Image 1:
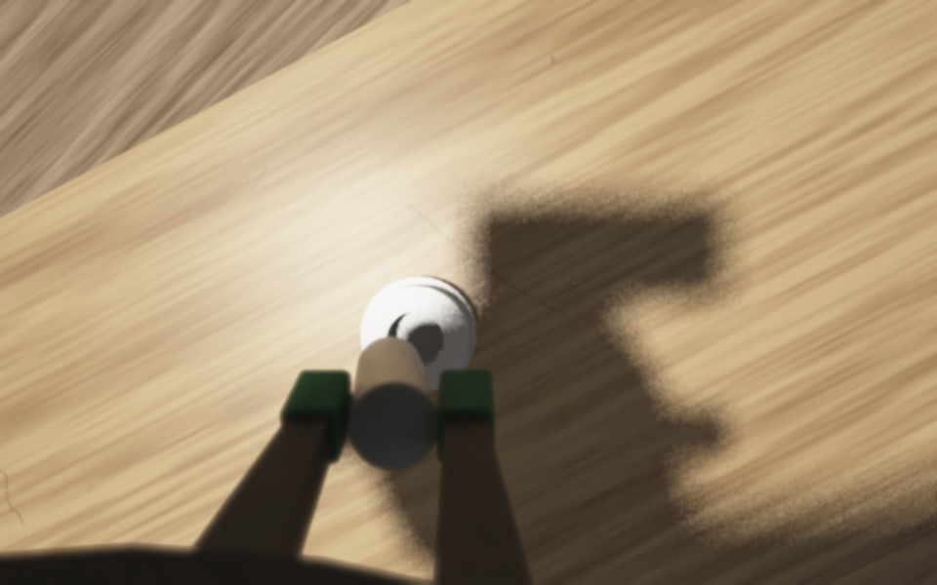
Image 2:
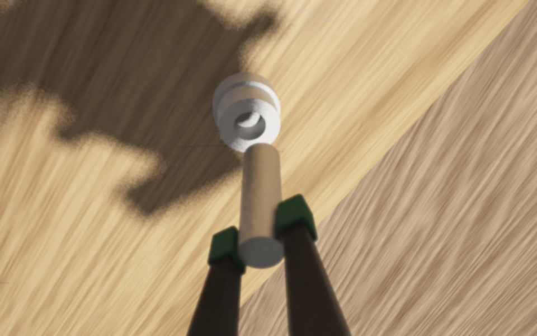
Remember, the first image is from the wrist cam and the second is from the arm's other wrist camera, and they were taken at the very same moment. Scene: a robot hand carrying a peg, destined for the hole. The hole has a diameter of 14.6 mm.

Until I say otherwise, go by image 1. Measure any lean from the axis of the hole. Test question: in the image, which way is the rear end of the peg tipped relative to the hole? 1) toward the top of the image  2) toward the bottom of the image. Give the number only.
2
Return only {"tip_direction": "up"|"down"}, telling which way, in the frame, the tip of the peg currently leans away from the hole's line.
{"tip_direction": "up"}
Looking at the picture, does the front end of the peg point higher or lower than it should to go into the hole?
higher
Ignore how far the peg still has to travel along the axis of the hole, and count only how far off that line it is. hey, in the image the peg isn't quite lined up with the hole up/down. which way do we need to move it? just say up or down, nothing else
up
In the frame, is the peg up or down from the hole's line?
It's down from the line in the frame.
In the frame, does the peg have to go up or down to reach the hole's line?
It has to go up in the frame.
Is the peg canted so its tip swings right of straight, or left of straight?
Left
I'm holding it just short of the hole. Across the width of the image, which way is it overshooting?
To the left.
